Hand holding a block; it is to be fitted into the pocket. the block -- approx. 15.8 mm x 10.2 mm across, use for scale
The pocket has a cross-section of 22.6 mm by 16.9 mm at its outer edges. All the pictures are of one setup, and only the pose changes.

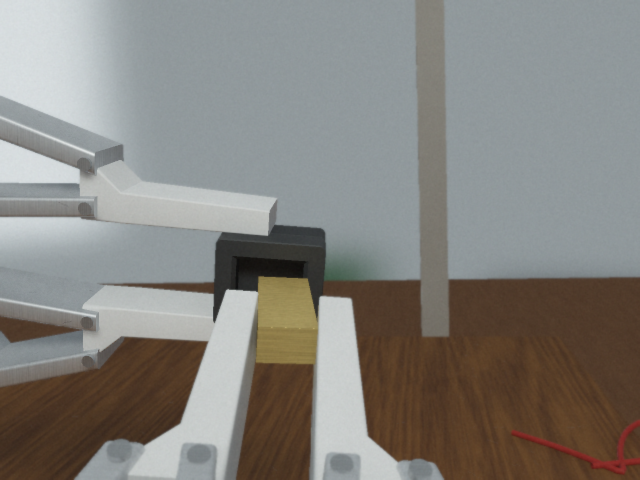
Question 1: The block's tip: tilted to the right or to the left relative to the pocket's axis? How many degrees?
5 deg left
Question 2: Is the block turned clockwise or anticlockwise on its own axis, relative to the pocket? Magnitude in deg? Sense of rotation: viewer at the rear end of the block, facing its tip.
0 deg

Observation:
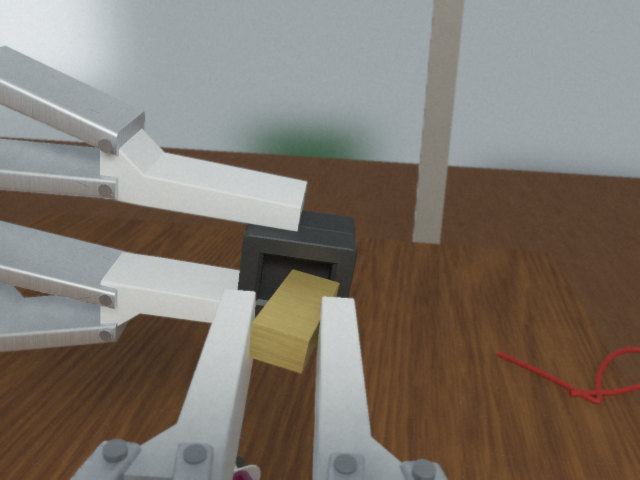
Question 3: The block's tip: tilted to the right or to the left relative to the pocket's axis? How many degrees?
13 deg right
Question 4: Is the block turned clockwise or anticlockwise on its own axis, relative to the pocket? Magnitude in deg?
3 deg clockwise
